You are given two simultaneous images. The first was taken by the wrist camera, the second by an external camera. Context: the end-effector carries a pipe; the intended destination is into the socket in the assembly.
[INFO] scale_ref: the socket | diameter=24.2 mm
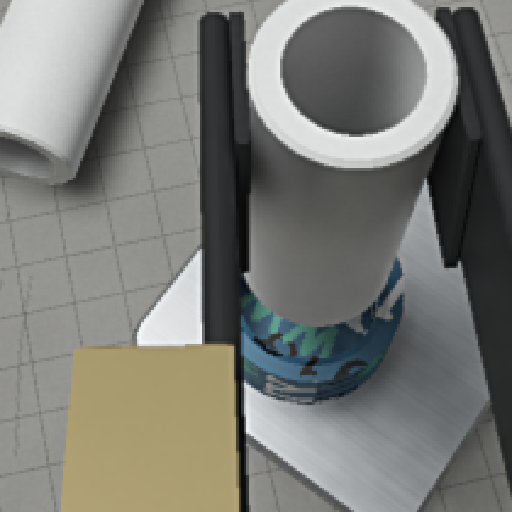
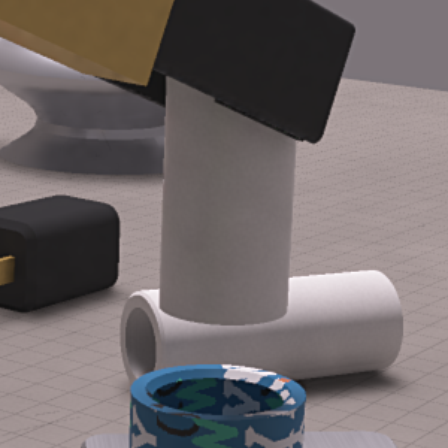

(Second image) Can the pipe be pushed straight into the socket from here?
Yes. It's lined up and straight, so slide it straight in.
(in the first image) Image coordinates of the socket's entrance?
(308, 286)
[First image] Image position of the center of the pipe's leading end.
(315, 253)
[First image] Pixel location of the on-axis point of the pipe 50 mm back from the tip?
(344, 112)
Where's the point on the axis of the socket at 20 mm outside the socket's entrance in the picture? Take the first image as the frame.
(317, 245)
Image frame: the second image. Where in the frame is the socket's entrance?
(218, 390)
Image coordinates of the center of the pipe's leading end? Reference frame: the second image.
(223, 307)
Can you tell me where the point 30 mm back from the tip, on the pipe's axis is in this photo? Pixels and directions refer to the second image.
(230, 144)
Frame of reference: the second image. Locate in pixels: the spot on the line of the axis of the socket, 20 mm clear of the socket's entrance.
(223, 286)
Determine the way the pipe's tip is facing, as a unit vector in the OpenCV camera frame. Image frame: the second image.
[-0.05, 0.97, 0.23]
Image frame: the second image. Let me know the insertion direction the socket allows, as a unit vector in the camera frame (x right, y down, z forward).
[-0.05, 0.97, 0.23]
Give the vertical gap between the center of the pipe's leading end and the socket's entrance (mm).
16.0 mm
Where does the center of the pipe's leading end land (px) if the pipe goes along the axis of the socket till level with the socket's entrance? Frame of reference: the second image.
(219, 390)
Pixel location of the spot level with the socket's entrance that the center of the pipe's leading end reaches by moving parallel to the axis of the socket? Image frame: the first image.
(309, 285)
